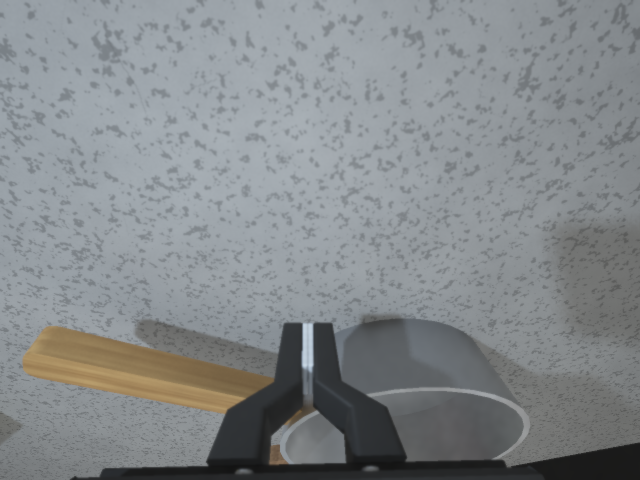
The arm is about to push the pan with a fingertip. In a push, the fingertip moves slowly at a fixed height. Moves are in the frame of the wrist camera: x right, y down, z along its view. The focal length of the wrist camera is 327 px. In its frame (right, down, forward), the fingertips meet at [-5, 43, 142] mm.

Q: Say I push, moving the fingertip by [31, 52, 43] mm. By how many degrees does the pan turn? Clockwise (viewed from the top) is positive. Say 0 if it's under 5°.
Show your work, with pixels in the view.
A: The push goes from [308, 338] to [365, 407].
In the view, it goes mostly down.
The center of mass is at [380, 394]. Projected to the push's height, it's at [386, 430].
The push's line passes through the center of mass.
Pushing down, through the center of mass, slides it with almost no turn.
Answer: 0
